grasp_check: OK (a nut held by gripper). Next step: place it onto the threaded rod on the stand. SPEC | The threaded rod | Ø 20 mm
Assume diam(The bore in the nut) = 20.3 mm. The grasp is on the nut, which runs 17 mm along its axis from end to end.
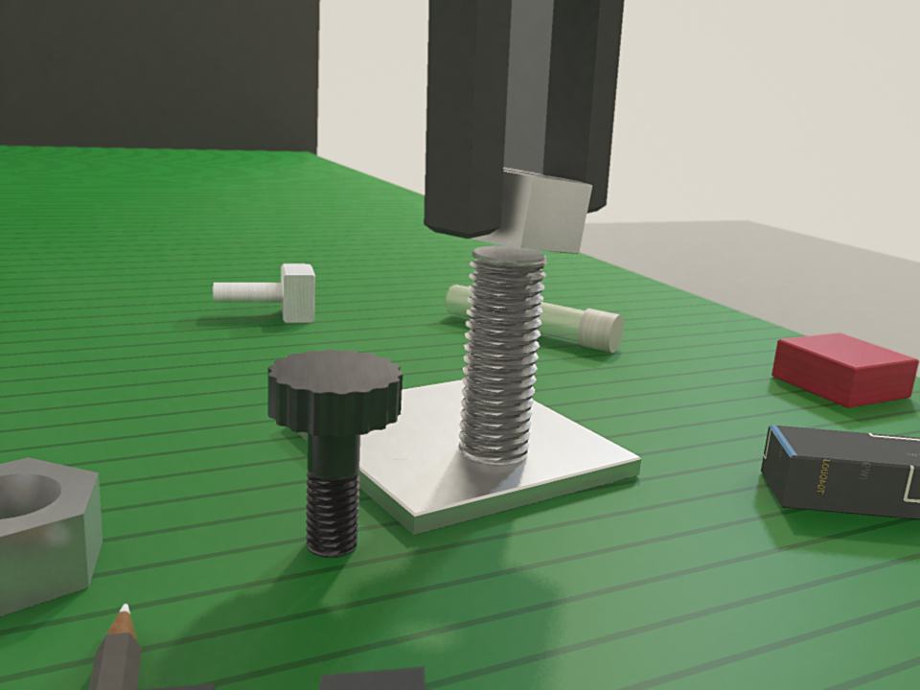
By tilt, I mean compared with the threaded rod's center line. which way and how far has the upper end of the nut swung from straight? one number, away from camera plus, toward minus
+4°
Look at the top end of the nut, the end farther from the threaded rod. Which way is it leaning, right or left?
Right
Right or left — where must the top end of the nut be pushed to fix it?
It must be pushed to the left.
